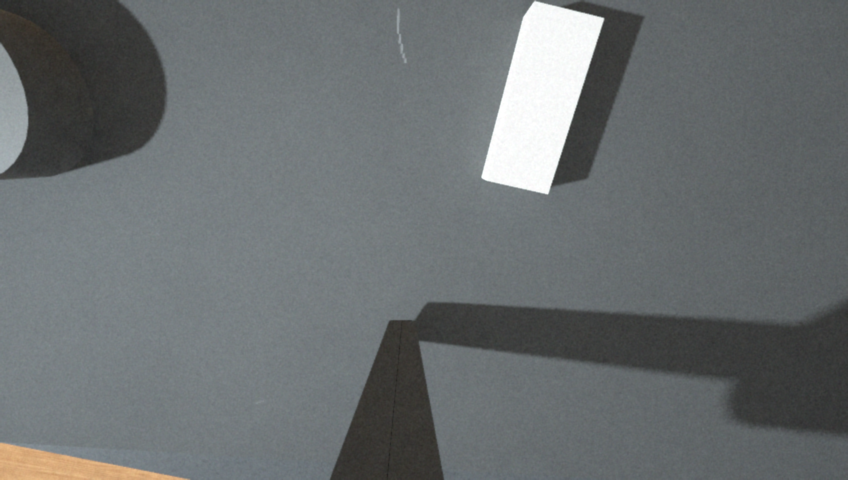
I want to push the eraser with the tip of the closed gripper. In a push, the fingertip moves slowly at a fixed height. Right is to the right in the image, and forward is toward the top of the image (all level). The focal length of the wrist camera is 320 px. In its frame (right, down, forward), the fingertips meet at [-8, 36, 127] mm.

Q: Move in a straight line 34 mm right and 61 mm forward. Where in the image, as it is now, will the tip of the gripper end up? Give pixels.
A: [498, 172]

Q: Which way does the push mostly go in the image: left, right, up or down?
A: up

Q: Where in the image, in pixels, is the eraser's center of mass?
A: [535, 107]

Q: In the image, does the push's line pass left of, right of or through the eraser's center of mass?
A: Through it

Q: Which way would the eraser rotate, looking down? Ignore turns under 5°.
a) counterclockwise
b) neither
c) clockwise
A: b

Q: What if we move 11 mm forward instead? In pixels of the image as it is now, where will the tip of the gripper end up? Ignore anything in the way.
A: [402, 305]

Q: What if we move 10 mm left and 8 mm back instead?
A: [379, 347]

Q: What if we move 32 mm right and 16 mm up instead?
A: [490, 354]

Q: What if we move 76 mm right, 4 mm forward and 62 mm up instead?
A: [756, 478]
